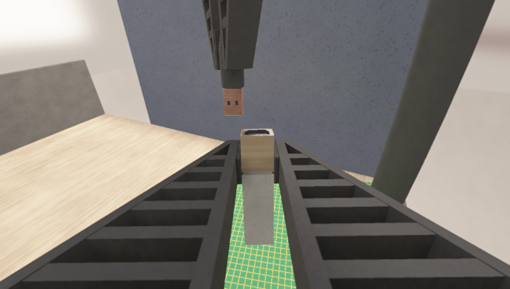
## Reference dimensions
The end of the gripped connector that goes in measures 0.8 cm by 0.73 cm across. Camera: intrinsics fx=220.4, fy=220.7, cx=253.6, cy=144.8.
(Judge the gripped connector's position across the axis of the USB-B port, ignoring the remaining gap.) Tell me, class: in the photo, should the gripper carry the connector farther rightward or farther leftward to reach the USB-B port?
It should carry it farther rightward.
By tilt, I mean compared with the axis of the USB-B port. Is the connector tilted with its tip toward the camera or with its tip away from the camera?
It's tilted 6° with its tip away from the camera.
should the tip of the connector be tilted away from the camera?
no
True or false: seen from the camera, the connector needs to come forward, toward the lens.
True
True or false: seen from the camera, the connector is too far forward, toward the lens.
False
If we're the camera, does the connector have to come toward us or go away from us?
toward us
